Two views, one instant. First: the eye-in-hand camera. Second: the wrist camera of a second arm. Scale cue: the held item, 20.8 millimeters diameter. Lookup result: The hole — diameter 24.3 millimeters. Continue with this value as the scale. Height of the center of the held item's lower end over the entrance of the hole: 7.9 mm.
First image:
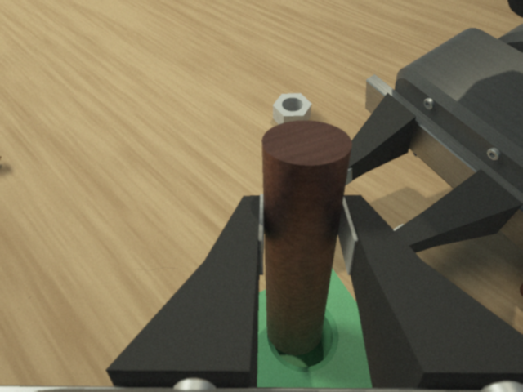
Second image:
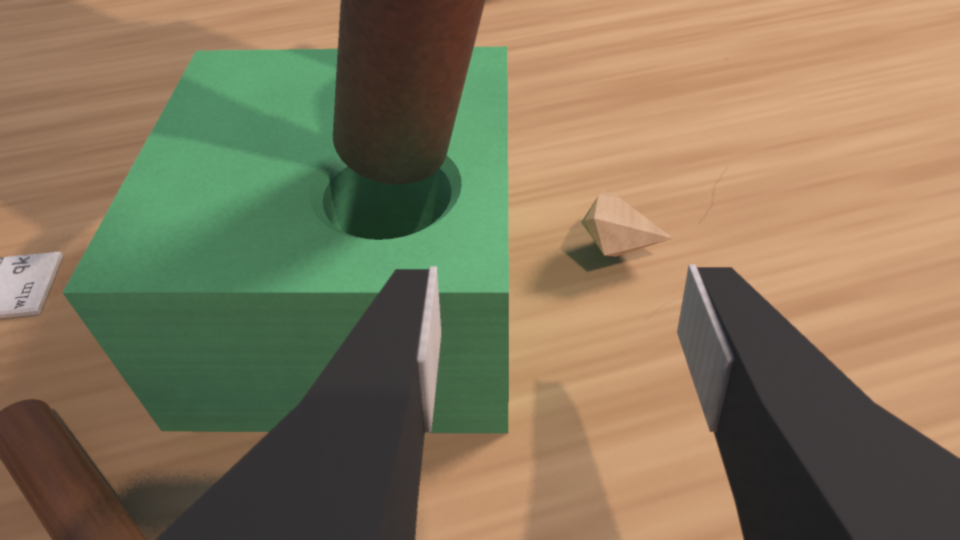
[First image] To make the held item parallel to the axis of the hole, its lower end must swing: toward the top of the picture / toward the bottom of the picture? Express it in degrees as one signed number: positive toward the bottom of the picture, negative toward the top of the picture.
-16
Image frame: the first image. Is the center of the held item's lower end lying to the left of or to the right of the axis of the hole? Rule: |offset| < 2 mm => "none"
Left
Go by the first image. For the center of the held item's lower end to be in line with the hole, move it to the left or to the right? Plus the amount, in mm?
4 mm right
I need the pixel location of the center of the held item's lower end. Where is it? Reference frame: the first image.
(294, 328)
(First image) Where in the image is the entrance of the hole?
(302, 332)
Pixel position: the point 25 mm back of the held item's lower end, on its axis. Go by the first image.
(296, 287)
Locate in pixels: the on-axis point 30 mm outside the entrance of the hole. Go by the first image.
(309, 308)
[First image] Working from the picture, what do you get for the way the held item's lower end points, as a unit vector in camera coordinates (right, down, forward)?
[0.02, 0.78, 0.62]
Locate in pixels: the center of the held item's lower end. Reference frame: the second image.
(391, 140)
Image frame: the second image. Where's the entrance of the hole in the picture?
(386, 186)
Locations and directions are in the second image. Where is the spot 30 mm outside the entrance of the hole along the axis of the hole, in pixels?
(361, 38)
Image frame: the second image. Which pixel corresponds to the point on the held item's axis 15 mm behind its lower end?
(400, 76)
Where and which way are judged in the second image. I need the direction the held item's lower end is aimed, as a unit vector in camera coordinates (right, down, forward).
[-0.21, 0.55, 0.81]
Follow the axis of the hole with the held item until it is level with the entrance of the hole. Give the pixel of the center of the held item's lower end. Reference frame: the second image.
(396, 174)
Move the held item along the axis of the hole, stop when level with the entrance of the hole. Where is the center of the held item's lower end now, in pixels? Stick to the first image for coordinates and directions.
(293, 333)
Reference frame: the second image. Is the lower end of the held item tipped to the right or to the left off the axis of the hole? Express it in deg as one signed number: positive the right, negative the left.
-12
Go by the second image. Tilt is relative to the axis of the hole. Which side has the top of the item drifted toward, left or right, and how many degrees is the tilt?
Right, 12°
